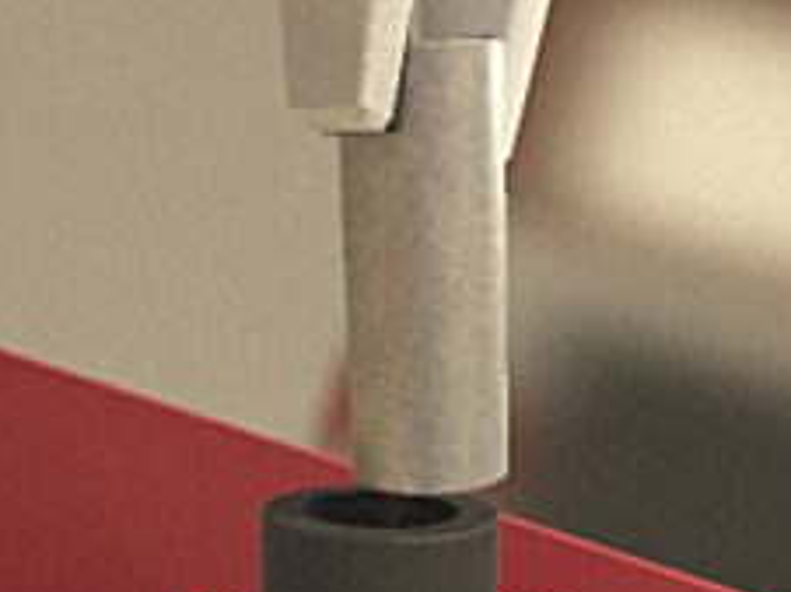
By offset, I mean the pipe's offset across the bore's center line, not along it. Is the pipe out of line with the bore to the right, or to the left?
right

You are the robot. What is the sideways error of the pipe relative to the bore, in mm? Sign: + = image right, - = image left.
+6.0 mm

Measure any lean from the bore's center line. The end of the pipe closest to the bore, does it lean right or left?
It leans right.

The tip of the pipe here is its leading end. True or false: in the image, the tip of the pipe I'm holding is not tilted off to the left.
True

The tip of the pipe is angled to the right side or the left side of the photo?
It is angled to the right side.

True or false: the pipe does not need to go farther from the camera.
False

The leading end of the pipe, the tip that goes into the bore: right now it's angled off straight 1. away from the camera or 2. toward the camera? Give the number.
1
